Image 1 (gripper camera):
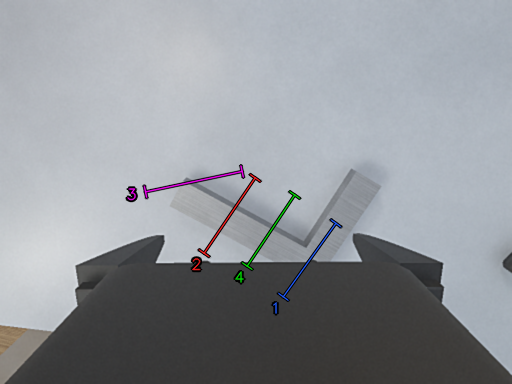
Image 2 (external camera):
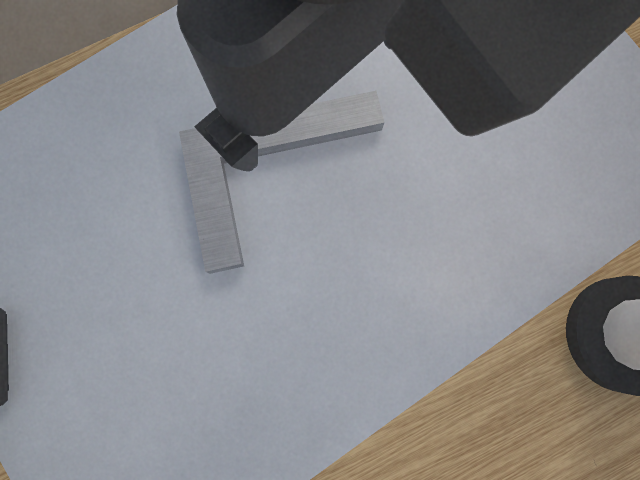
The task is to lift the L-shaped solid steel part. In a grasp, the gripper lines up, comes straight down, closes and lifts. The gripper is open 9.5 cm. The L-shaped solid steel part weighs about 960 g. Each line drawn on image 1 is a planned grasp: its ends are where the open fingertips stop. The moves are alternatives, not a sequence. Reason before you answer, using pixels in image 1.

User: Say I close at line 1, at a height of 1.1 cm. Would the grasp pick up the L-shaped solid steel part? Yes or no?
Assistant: Open fingertips: (283, 296) and (335, 223)
Way in: a finger hits the L-shaped solid steel part at (337, 222).
Answer: No

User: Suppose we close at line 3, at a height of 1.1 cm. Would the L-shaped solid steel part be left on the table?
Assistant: Open fingertips: (145, 191) and (242, 171)
Way in: clear.
The fingers overlap it by 0.6 cm from their tips.
They meet a corner or a slope.
That's too steep for friction to hold.
Answer: Yes
